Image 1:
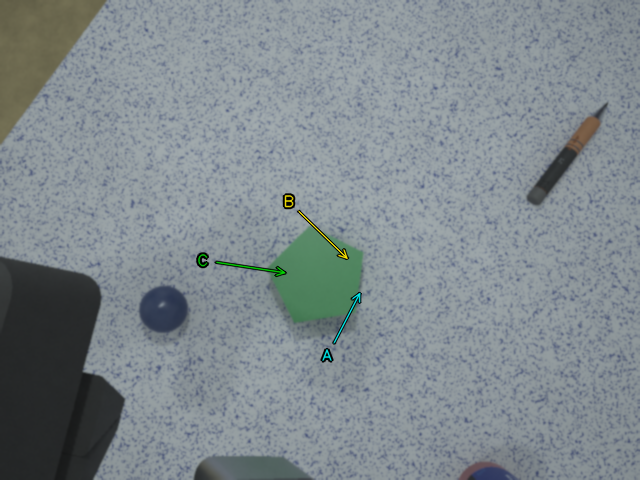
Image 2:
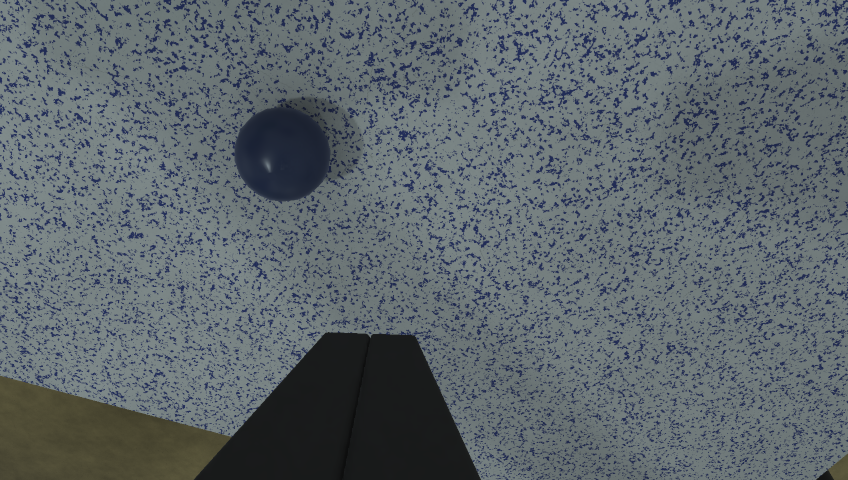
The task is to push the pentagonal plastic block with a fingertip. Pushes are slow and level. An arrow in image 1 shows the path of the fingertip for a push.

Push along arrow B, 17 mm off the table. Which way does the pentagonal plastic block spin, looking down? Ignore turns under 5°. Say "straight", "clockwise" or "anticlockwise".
clockwise
